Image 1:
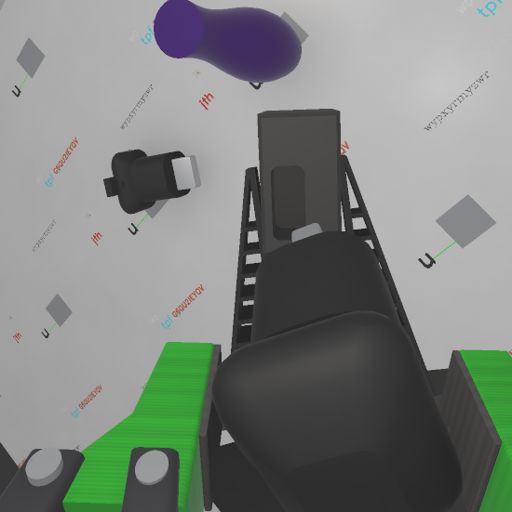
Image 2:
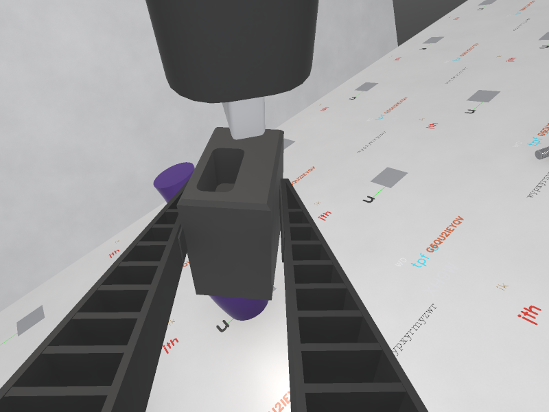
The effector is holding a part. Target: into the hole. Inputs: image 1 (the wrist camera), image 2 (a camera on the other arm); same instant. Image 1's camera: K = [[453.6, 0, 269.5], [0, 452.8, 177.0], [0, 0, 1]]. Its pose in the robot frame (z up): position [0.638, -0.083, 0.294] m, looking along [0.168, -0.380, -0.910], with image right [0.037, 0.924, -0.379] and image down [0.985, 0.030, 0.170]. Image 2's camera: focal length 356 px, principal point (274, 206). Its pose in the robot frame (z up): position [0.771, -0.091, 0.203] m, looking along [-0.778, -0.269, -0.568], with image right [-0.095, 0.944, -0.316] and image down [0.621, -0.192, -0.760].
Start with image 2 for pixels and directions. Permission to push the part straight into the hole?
Not yet. Tilt the part's rear end 15 degrees away from the camera, pivoting on its tip. Turn it 21 degrees clockwise, as seen from its rear end. Shift the part 0.0065 m left and 0.0120 m away from the camera. Then guide it straight in.

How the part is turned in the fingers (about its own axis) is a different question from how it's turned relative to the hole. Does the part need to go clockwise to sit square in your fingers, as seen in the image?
Yes

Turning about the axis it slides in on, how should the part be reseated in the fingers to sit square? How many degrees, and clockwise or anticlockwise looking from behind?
24 degrees clockwise

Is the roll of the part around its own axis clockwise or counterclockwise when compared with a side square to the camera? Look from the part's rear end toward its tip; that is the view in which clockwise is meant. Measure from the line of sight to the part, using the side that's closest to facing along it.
counterclockwise

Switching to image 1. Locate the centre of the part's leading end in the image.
(318, 256)

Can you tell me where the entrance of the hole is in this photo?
(288, 203)

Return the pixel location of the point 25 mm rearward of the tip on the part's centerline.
(326, 315)

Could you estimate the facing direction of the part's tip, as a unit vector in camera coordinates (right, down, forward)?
[0.02, -0.41, 0.91]

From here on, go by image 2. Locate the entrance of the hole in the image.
(222, 168)

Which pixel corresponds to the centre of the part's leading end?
(239, 109)

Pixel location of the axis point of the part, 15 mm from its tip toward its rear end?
(235, 55)

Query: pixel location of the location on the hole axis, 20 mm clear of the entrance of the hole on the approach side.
(216, 110)

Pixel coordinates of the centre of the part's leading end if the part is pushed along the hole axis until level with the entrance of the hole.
(244, 187)

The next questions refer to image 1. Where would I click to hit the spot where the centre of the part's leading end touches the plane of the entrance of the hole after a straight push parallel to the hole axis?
(315, 231)

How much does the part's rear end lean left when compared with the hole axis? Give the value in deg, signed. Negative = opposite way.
-3

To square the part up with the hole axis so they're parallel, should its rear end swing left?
yes

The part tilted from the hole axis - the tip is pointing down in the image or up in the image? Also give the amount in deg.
up, 15 degrees
